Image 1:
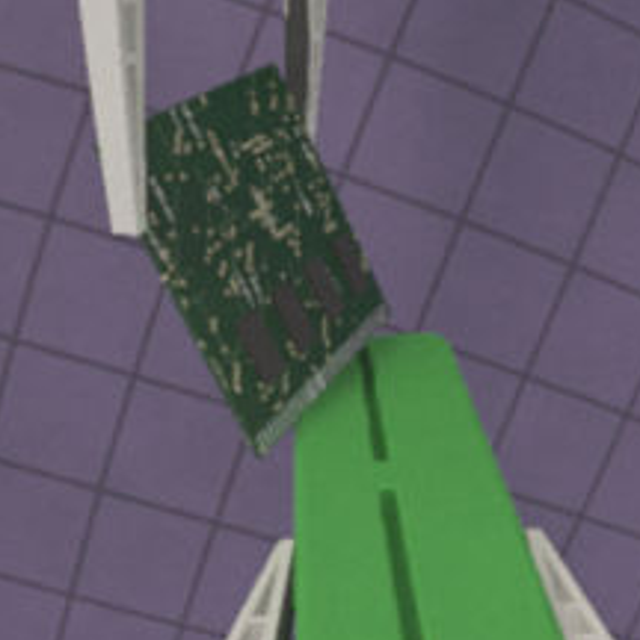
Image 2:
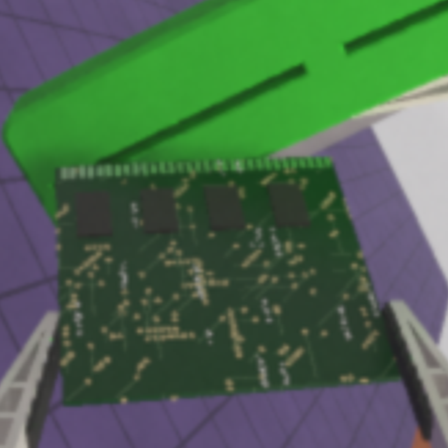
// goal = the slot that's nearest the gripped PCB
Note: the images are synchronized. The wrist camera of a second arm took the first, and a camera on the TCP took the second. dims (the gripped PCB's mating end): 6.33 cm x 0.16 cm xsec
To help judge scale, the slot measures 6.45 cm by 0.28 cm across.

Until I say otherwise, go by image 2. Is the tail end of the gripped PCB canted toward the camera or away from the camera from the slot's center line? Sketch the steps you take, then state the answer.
If it were straight, the gripped PCB would be seen about 20° from end-on
It's seen about 41° from end-on
Its tail end leans 41 - 20 = 21° away from the camera, so its leading end points toward the camera
Answer: away

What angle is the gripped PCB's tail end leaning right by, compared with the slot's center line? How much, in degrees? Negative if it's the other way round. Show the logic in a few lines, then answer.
Leading end at [195, 162]
50 mm back along its center line: [225, 333]
If it were straight, that would be at [198, 258]
The difference has a component of 27.5 px right
At about 5.39 px/mm, that's 27.5 / 5.39 = 5.1 mm
Its tail end leans asin(5.1 / 50) = 6° that way, so its leading end points left
Answer: +6

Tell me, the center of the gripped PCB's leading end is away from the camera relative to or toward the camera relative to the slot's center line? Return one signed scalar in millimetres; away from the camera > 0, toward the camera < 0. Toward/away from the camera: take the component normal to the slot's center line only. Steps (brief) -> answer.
Image 2: leading end at [195, 162], slot at [176, 129]
Image 1: leading end at [332, 378], slot at [370, 392]
Let g be the gap along the axis, d the offset away from image 2's camera, and s the offset to the right in image 2
s ≈ 4.2 mm
In image 2 it looks 7.4 mm out along the axis: 0.31 g + 0.95 d - 0.03 s = 7.4
In image 1 it looks 3.3 mm out along the axis: 0.92 g + 0.16 d - 0.35 s = 3.3
Solving: g = 4.0 mm, d = 6.6 mm
Answer: +6.6

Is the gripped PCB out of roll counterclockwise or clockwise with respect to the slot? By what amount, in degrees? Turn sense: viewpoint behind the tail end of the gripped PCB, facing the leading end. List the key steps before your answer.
Across its leading end, its midline runs from [60, 169] to [325, 158]
Matched to the slot, that would run from [78, 215] to [319, 109]
So it's rolled about 28° clockwise
Answer: 28° clockwise

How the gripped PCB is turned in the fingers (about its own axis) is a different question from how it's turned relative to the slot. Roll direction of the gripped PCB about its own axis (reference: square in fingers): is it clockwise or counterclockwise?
clockwise

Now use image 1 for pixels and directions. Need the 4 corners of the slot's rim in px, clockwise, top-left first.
[356, 342], [367, 341], [390, 459], [374, 460]

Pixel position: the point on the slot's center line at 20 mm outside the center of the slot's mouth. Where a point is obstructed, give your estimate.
[366, 301]

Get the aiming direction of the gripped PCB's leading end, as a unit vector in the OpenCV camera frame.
[0.39, 0.80, 0.46]

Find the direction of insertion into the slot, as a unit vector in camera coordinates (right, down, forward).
[0.03, 0.85, 0.52]

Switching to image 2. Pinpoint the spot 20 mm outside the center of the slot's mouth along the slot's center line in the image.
[175, 159]

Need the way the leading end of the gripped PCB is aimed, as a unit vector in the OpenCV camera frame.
[-0.15, -0.77, 0.62]

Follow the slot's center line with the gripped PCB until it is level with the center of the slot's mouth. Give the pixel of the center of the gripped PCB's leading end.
[194, 156]

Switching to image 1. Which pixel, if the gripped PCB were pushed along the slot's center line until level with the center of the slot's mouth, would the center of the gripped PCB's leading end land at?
[333, 396]
